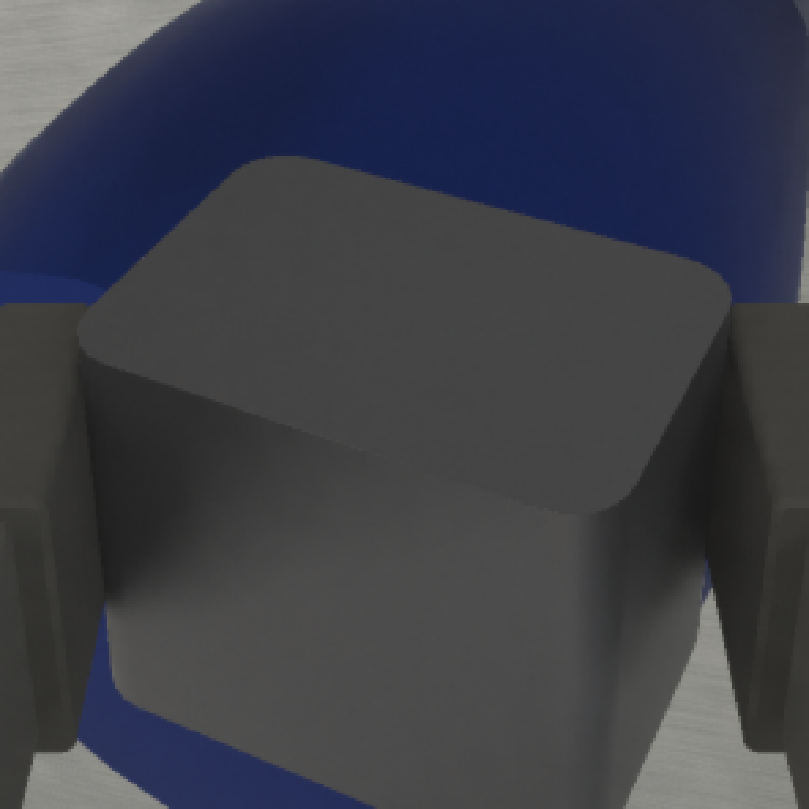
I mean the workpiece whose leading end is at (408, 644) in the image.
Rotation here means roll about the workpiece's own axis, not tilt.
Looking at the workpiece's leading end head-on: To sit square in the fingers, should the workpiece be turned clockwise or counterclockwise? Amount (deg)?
25.9° clockwise

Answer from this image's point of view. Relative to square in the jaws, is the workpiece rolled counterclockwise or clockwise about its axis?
clockwise

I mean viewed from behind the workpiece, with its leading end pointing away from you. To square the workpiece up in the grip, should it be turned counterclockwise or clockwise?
counterclockwise

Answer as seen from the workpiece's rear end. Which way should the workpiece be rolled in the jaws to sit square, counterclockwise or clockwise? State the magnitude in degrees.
25.9° counterclockwise
